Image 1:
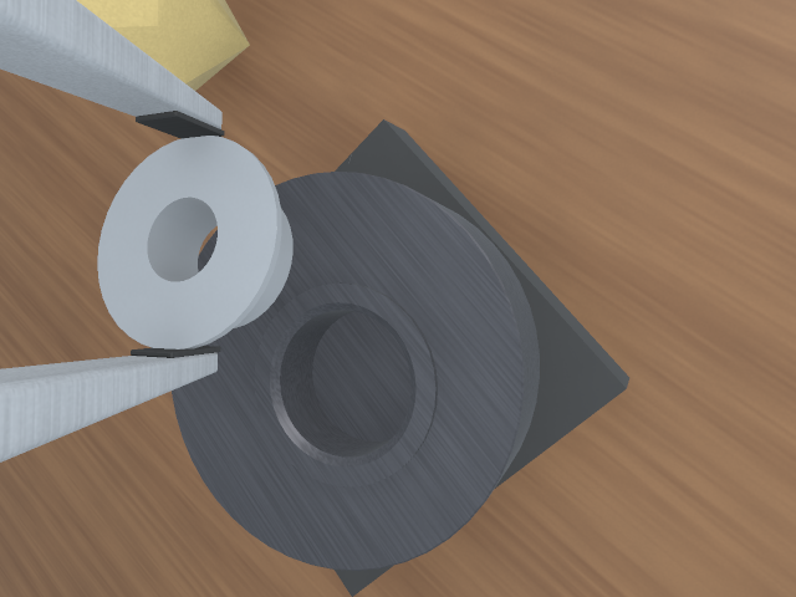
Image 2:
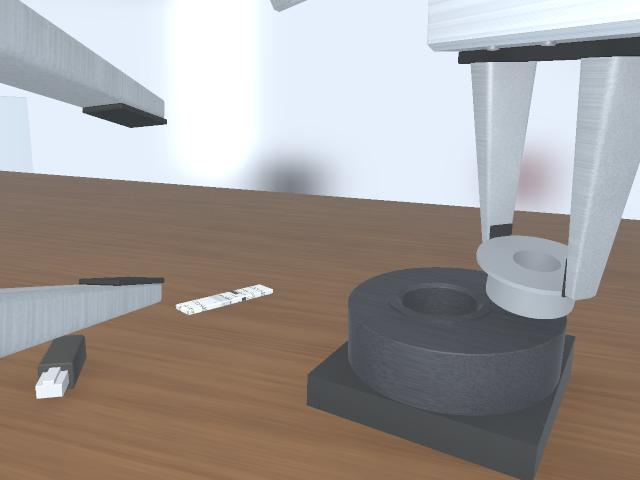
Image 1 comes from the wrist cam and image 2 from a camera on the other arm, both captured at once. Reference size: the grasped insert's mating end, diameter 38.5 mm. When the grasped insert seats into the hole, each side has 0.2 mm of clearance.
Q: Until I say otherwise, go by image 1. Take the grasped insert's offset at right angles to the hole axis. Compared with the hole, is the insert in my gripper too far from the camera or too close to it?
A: It's too far from the camera.
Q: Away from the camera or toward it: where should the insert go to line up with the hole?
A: Toward it
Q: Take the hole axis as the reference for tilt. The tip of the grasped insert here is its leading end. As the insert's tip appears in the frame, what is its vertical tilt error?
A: Tip tilted down
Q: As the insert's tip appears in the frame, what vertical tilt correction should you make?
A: Tip tilted up
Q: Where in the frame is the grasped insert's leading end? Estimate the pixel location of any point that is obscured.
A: (229, 257)
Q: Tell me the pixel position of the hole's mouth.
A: (338, 384)
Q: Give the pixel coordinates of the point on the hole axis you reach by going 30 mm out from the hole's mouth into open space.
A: (274, 403)
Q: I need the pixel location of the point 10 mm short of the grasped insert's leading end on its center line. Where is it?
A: (204, 247)
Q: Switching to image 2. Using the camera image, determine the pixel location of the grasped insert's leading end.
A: (528, 295)
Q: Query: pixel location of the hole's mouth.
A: (439, 298)
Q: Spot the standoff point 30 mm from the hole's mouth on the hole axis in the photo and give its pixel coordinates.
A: (442, 241)
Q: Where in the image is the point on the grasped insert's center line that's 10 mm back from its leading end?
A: (533, 276)
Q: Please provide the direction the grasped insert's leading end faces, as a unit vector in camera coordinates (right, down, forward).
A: [-0.03, 0.89, 0.45]
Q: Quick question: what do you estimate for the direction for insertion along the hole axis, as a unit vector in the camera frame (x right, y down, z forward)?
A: [0.01, 0.95, 0.30]
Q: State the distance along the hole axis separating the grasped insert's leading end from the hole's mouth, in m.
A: 0.0110
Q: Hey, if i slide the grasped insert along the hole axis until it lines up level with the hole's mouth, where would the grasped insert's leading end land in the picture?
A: (526, 317)
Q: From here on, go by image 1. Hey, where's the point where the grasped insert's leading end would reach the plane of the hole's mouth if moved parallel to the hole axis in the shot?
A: (254, 260)
